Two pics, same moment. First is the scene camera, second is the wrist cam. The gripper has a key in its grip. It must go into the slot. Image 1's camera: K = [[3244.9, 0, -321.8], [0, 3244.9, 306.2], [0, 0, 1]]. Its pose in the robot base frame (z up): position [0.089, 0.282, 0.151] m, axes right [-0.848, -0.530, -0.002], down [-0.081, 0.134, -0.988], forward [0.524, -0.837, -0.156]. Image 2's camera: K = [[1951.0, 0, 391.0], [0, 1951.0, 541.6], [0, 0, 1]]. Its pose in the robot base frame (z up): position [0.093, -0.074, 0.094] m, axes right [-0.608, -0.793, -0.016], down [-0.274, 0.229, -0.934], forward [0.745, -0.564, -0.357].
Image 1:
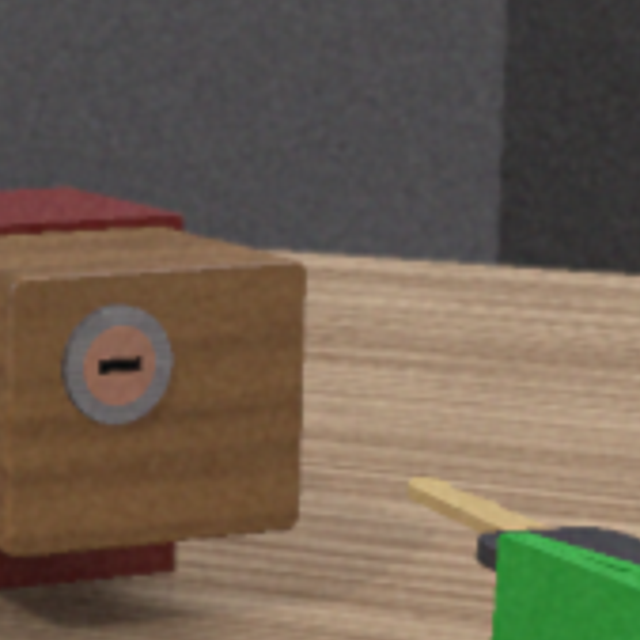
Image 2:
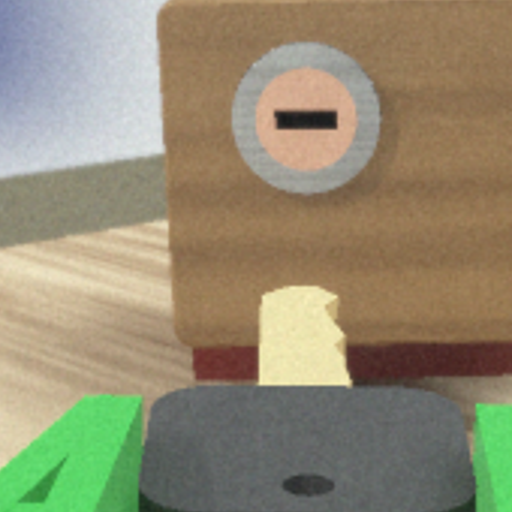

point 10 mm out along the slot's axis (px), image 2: (303, 131)
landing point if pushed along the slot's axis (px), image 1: (130, 385)
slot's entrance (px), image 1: (119, 365)
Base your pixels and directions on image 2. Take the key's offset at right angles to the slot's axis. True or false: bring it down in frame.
False
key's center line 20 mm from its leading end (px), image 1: (500, 523)
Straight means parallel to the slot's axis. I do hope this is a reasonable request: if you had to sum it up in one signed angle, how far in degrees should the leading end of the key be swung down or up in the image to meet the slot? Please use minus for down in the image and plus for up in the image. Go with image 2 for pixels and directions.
-5°
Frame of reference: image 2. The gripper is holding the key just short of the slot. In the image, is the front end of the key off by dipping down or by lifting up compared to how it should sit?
up
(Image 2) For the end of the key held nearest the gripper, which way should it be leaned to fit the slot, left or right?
left
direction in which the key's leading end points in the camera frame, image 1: [-0.39, -0.23, 0.89]
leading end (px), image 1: (418, 484)
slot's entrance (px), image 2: (306, 119)
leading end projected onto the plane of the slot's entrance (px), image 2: (322, 146)
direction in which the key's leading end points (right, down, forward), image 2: [-0.05, -0.44, 0.90]
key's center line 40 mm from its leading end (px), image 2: (307, 459)
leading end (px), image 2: (303, 296)
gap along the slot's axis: 88.0 mm
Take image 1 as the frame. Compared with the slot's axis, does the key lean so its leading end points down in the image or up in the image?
up
